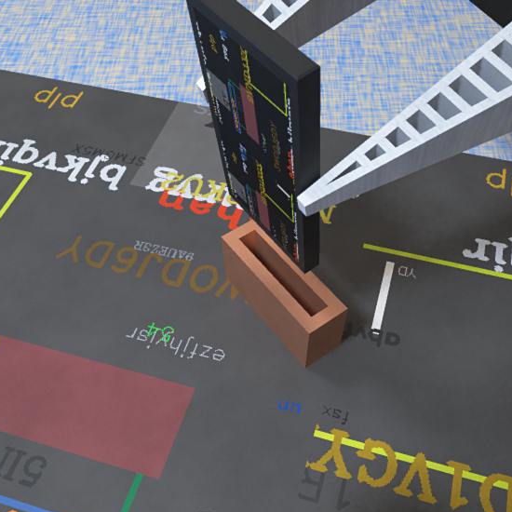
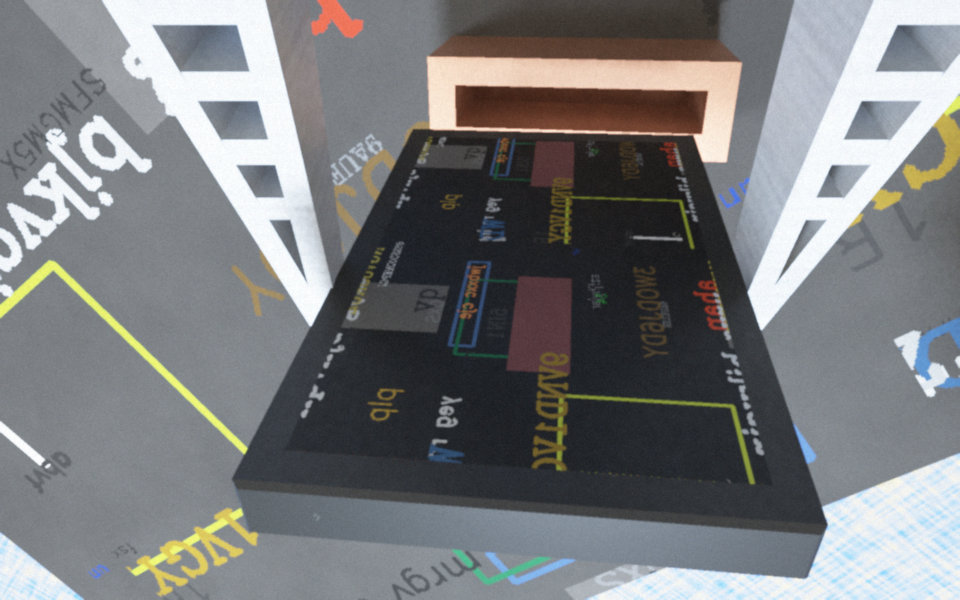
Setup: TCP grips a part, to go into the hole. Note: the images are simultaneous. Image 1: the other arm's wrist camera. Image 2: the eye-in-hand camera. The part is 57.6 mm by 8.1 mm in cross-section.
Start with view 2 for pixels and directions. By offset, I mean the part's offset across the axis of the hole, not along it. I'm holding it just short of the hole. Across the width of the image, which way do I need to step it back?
To the right.
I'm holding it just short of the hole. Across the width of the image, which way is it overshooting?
To the left.
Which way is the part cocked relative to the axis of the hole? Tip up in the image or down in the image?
Up
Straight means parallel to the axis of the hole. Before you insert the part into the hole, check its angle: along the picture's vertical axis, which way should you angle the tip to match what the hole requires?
Down
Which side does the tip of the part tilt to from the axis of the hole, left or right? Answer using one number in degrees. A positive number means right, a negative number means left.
-1
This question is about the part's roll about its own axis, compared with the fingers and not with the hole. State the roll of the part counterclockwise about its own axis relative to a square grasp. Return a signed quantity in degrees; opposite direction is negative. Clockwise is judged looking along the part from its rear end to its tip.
1
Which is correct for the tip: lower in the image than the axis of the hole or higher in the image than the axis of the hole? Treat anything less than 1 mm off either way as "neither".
Lower
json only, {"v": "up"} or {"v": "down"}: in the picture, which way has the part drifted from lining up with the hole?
{"v": "down"}
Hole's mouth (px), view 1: (281, 271)
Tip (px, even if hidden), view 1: (272, 228)
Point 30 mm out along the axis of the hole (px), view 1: (282, 229)
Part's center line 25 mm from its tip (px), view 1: (267, 191)
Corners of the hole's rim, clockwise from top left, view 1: (238, 238), (254, 229), (328, 306), (311, 317)
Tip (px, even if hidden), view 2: (550, 149)
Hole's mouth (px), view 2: (577, 109)
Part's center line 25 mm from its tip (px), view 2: (545, 202)
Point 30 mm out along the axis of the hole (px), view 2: (574, 143)
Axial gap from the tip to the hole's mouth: 27.5 mm
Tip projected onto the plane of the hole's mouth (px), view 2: (556, 117)
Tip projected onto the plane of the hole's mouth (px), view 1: (272, 266)
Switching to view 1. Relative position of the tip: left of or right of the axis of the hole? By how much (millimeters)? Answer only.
4.7 mm left
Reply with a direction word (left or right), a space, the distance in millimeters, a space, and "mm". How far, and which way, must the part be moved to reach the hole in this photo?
right 4.7 mm
